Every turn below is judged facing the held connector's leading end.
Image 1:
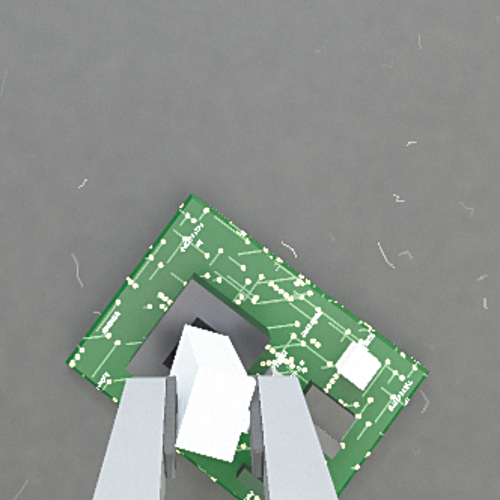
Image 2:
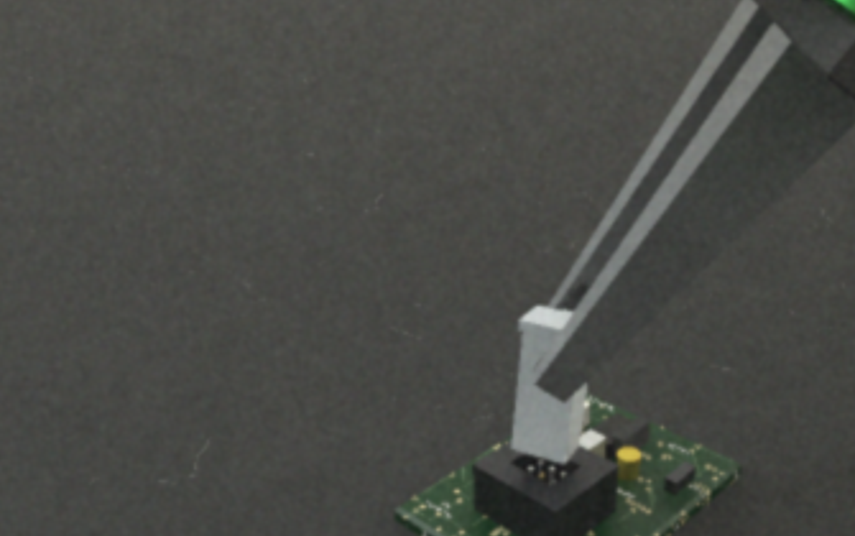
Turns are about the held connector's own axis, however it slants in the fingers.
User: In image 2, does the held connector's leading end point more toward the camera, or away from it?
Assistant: Away
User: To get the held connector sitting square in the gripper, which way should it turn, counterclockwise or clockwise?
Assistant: Clockwise
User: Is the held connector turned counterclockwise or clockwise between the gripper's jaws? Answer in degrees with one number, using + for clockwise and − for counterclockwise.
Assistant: -18
